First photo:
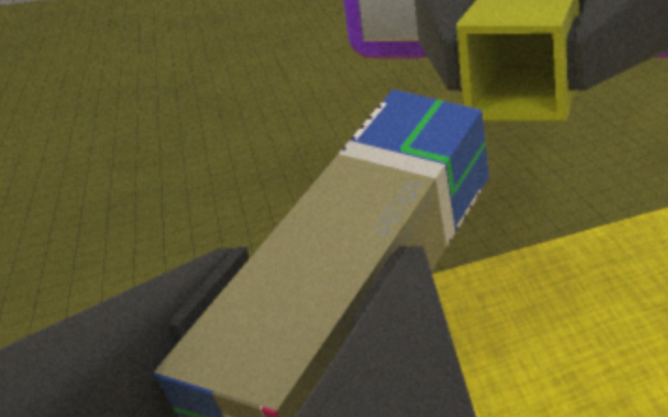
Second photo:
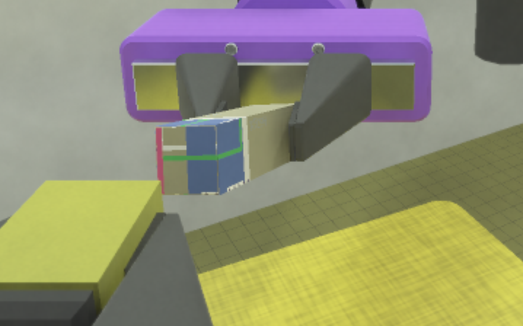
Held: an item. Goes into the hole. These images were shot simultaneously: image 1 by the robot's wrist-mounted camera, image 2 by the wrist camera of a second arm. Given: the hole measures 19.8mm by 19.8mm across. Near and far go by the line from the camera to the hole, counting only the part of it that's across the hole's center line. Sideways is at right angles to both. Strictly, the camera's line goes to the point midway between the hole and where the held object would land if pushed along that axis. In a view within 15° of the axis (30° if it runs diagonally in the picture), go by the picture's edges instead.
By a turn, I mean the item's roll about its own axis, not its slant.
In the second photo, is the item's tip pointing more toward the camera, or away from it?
toward

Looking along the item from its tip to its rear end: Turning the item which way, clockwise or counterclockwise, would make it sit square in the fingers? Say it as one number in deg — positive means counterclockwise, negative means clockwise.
-3.6

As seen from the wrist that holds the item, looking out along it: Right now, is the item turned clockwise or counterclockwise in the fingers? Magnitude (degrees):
clockwise, 3.6 deg
